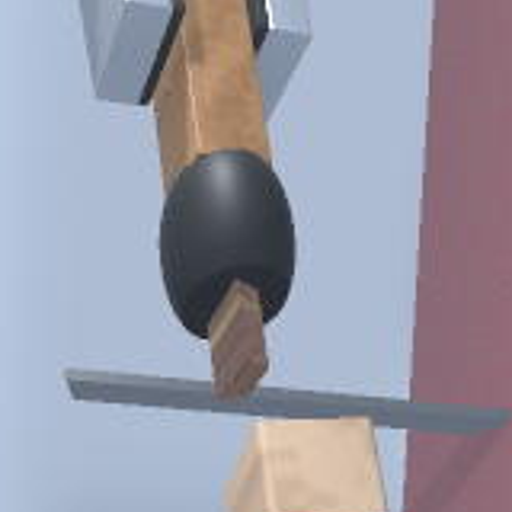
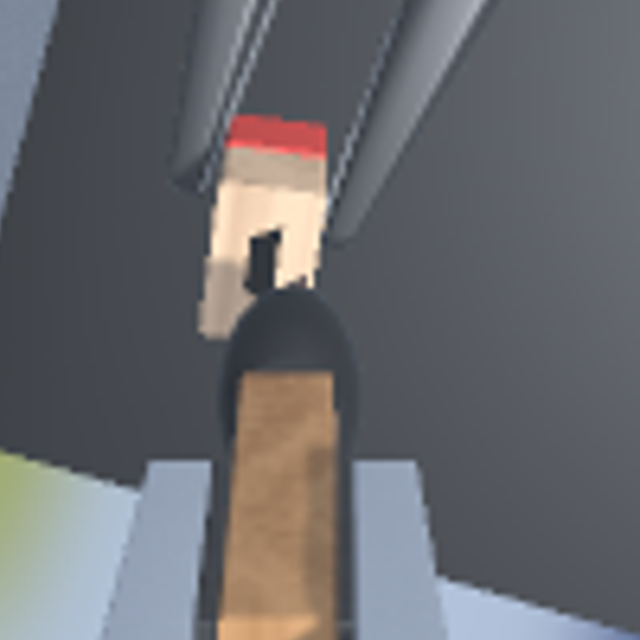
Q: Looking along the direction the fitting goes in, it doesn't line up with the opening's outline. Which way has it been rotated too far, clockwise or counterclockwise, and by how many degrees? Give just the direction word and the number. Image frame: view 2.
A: counterclockwise 8
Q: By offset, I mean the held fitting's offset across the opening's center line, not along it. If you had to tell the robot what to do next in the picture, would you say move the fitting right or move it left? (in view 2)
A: I'd say move it left.
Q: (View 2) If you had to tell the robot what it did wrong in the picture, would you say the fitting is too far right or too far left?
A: I'd say it's too far right.
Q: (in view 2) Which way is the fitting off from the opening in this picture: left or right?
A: right
